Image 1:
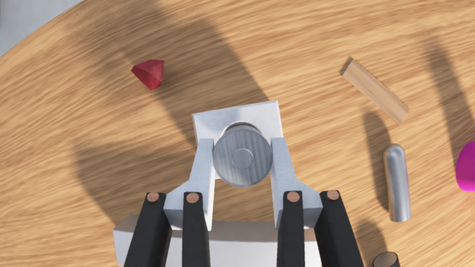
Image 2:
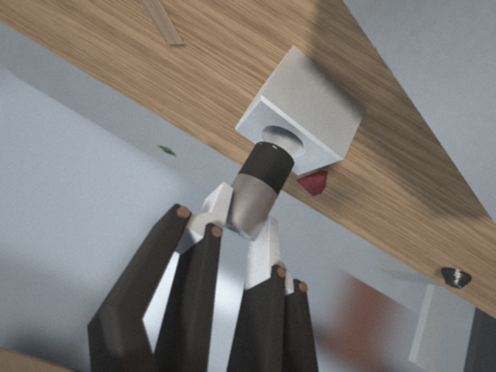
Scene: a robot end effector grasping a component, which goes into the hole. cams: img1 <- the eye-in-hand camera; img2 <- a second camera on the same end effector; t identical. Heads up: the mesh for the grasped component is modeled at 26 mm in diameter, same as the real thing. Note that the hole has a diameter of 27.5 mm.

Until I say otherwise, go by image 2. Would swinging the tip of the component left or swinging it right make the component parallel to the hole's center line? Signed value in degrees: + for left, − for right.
0.0
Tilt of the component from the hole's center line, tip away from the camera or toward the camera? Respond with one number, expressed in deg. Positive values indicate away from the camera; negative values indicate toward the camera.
0.0
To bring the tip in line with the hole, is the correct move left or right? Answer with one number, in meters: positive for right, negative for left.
0.0004
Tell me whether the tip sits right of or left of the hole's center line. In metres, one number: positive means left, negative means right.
0.0004
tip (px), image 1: x=242, y=144
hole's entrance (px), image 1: x=241, y=143
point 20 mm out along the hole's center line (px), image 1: x=241, y=146
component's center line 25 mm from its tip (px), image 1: x=242, y=150
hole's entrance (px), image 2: x=282, y=142
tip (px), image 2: x=274, y=155
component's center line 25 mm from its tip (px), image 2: x=254, y=190
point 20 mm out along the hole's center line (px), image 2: x=267, y=168
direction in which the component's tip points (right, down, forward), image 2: [0.47, -0.82, 0.31]
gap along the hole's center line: 0.0104 m
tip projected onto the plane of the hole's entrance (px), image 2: x=281, y=142
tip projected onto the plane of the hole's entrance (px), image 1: x=242, y=143
